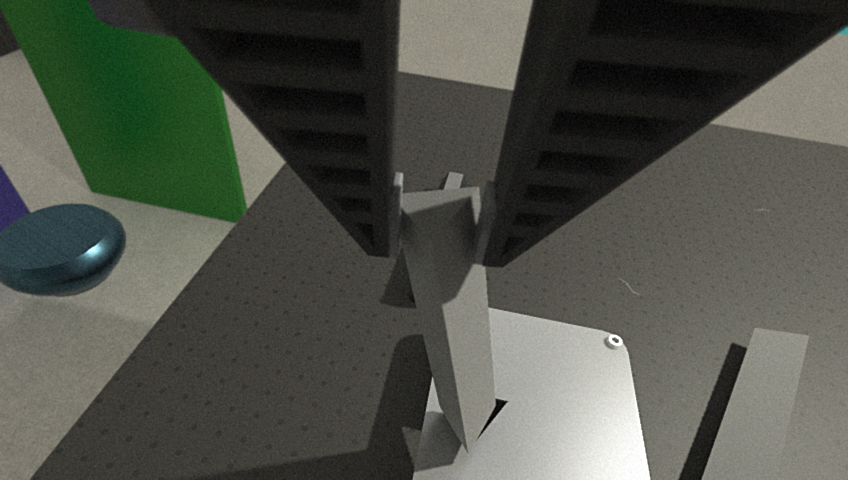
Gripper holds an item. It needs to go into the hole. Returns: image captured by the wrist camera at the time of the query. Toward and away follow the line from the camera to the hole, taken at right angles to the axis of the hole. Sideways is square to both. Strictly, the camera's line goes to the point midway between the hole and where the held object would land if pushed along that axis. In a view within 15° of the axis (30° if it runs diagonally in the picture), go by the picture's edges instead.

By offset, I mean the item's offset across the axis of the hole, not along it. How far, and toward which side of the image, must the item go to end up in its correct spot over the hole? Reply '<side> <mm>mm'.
right 3mm
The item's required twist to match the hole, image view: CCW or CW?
CW
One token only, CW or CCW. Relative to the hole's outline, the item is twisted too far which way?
CCW
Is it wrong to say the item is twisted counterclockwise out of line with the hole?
No
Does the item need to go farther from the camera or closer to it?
Farther from the camera, by 9 mm.
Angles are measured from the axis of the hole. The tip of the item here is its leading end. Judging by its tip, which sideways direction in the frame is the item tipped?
Right
